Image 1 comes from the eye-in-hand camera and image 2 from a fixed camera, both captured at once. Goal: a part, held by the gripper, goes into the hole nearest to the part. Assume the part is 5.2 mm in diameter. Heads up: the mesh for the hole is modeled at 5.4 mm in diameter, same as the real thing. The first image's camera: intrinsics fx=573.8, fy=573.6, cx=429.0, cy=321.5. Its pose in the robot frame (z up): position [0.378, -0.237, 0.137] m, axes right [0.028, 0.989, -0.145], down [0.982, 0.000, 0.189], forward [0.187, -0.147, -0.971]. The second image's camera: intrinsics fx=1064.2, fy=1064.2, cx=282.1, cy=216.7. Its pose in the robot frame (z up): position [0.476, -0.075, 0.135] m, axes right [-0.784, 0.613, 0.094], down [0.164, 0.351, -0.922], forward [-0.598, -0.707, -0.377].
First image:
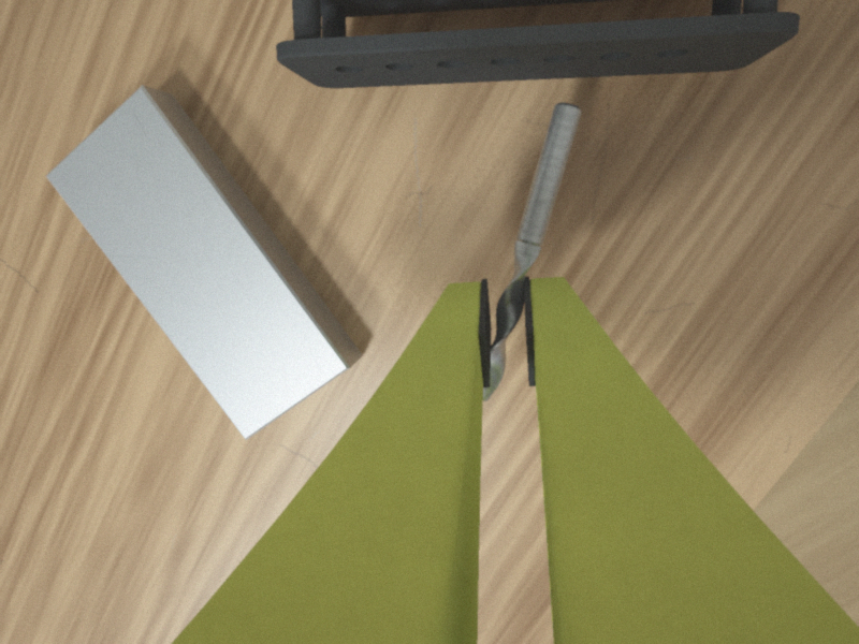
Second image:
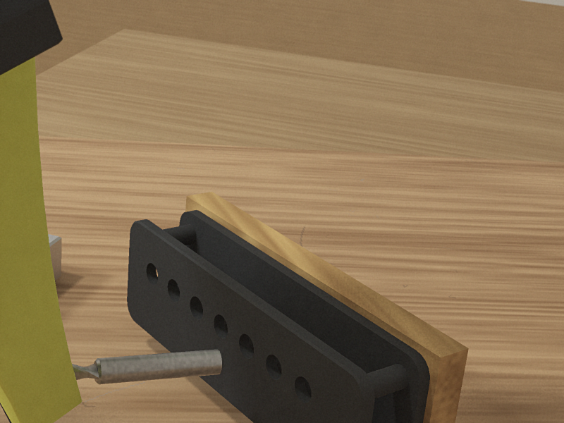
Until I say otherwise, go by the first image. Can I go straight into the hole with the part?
Not yet. Swing the part's rear end 15° right and 4° to the far side, pivoting on its leading end. Move the part 2 mm left and 1 mm to the near side. Then slide it straight in.
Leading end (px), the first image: (568, 106)
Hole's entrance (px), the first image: (558, 59)
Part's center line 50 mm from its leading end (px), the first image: (494, 361)
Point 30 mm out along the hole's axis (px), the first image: (554, 227)
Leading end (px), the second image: (220, 361)
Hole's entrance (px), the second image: (246, 346)
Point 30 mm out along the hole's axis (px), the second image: (121, 381)
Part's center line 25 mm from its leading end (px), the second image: (100, 371)
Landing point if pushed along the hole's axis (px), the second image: (251, 352)
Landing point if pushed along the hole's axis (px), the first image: (570, 59)
